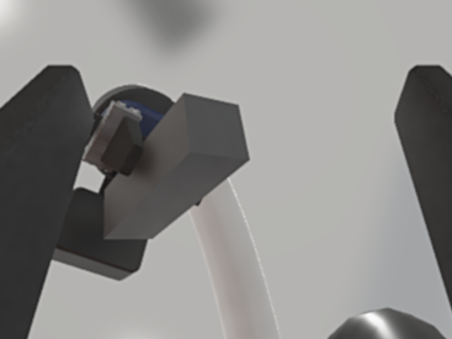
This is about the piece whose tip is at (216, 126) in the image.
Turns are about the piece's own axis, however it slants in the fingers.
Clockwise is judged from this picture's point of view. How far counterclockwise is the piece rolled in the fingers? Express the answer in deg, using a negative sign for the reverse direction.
18
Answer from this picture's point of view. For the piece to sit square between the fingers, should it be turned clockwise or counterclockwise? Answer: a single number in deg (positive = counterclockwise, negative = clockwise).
-18
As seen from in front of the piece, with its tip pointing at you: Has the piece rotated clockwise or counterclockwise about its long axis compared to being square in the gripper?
counterclockwise
